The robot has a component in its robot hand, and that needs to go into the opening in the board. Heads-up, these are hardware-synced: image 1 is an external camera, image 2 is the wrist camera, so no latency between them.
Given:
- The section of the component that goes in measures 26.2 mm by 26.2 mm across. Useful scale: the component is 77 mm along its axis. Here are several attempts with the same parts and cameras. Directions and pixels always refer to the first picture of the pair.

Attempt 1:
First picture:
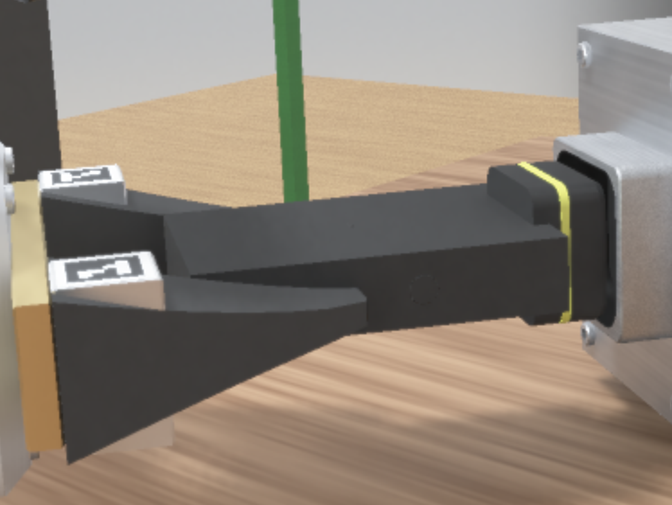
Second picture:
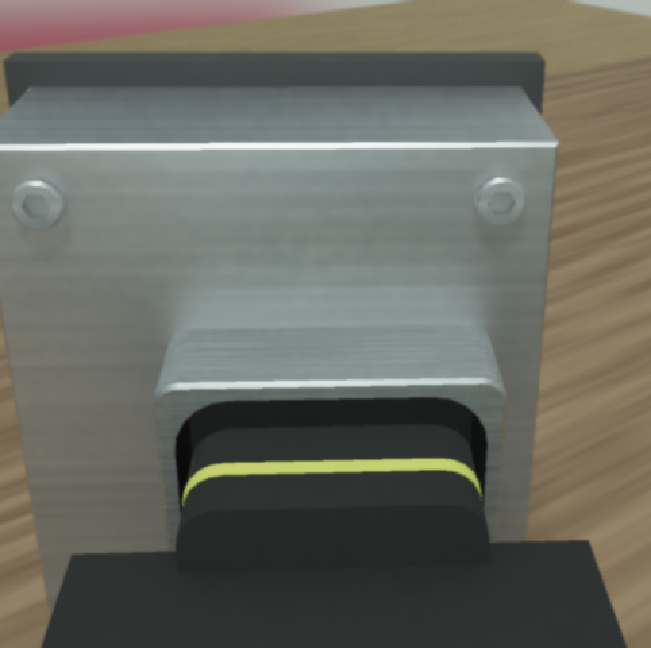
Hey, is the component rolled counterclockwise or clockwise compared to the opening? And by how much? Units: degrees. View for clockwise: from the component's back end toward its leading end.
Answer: 0°

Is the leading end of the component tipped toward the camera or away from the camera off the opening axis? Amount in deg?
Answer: 0°

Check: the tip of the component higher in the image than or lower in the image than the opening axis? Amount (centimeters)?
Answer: 0.00 cm

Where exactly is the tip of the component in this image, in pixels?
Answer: [580, 237]

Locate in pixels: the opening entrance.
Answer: [584, 236]

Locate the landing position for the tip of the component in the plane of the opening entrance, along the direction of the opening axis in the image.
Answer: [584, 236]

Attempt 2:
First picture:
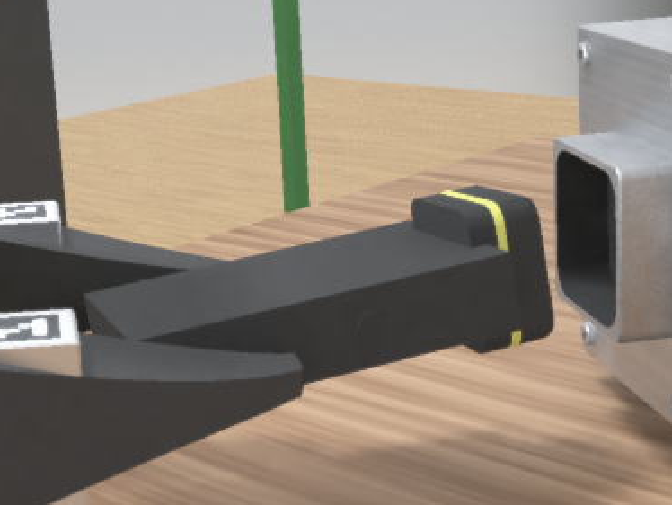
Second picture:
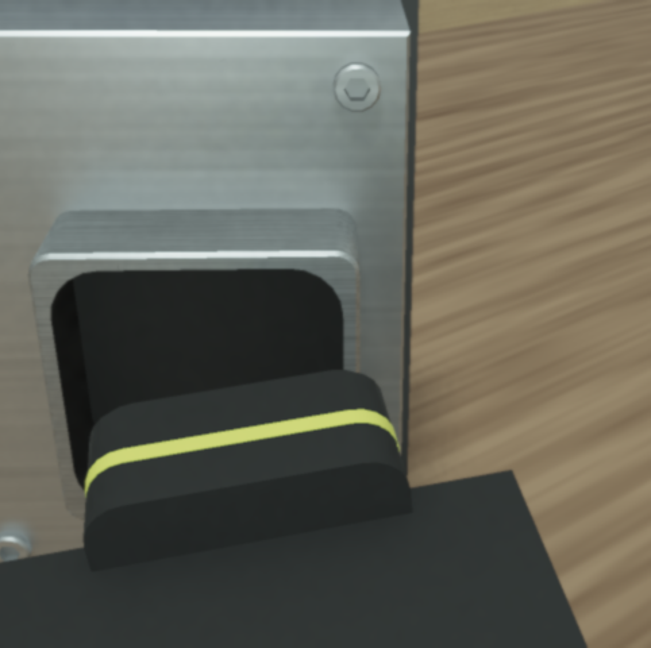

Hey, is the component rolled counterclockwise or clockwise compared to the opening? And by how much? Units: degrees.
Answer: 5° counterclockwise

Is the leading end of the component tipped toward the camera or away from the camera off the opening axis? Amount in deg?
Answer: 6° away

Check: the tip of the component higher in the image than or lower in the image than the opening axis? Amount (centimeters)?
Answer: 0.26 cm lower

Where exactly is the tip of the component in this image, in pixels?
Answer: [515, 257]

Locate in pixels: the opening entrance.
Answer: [584, 236]

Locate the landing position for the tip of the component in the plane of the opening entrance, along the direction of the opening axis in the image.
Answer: [596, 249]

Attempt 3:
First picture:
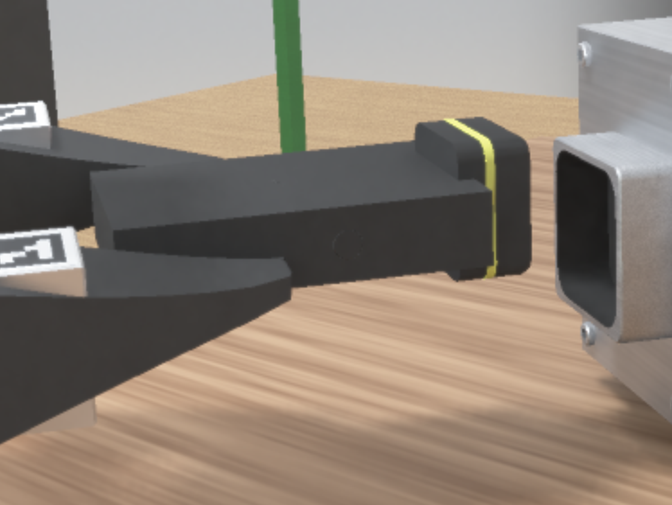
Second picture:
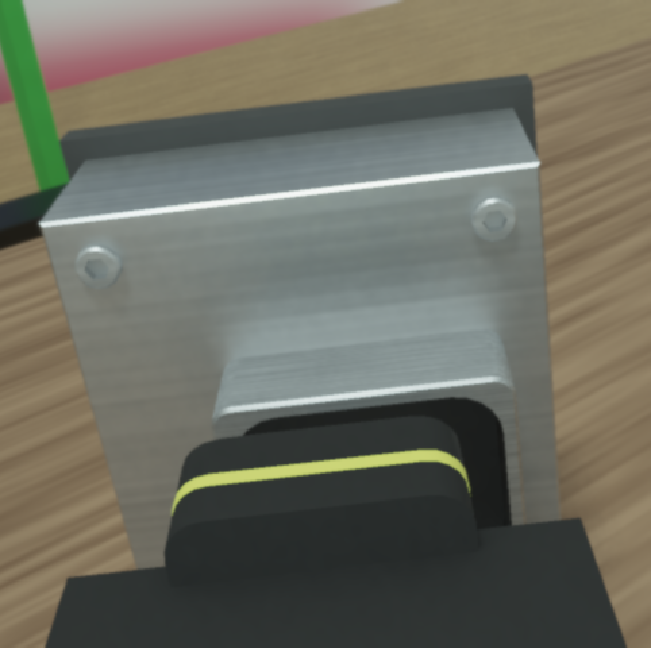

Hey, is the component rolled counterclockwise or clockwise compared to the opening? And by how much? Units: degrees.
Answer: 1° clockwise

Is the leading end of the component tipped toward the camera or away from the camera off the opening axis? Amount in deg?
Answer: 2° away

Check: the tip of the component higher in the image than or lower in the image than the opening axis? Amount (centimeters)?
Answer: 0.97 cm higher

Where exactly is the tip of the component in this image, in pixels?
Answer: [506, 192]

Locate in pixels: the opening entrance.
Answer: [584, 236]

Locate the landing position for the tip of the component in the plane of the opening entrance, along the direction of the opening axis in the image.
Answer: [576, 186]
